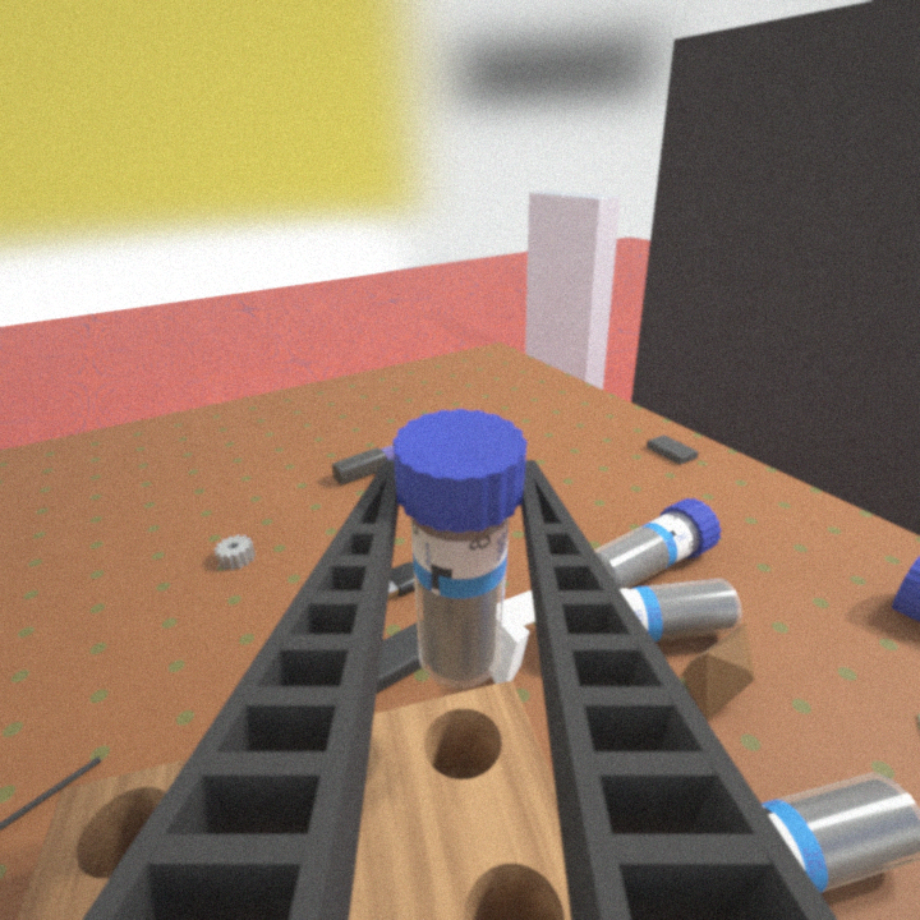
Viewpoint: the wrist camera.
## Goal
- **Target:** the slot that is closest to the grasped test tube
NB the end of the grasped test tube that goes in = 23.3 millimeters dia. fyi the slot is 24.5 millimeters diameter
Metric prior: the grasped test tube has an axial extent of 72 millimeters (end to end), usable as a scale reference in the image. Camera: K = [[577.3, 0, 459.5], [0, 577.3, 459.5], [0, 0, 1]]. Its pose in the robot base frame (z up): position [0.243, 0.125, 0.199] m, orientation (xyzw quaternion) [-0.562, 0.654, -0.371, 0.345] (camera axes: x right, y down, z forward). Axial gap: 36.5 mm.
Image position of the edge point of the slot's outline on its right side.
(501, 739)
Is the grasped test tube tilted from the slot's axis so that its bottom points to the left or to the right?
left
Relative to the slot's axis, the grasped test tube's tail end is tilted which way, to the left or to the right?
right
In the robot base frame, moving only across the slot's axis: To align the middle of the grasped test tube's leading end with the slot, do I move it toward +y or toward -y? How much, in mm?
+y, 0.6 mm
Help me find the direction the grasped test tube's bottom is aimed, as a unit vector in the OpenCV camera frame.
[0.00, 0.83, 0.55]
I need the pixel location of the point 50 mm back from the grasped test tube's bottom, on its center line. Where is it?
(459, 519)
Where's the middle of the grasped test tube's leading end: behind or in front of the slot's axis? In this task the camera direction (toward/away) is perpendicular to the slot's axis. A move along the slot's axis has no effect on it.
behind
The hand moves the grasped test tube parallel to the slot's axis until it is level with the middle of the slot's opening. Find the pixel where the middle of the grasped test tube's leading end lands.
(463, 736)
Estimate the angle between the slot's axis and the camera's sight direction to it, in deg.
34.8 deg
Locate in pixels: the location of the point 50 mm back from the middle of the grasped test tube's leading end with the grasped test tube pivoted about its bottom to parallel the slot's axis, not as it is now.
(452, 509)
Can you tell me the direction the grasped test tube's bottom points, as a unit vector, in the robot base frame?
[0.08, 0.02, -1.00]
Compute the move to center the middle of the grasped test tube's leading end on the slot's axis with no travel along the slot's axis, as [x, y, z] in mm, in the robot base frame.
[-1.9, 0.6, 0.0]
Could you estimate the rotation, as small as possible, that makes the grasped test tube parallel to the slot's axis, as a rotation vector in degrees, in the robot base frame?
[-1, 5, 0]
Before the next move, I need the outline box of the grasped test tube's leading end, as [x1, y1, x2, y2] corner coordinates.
[423, 626, 496, 686]
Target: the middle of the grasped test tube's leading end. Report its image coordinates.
(459, 654)
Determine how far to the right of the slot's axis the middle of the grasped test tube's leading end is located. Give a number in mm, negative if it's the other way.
0.4
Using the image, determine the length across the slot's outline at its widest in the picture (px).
78 px
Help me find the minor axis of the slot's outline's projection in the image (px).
71 px
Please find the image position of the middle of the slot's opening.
(462, 741)
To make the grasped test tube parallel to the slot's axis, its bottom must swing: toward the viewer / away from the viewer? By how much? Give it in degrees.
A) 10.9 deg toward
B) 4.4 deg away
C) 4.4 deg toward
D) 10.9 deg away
C
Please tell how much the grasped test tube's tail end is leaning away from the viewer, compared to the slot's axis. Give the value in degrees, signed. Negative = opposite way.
-4.4
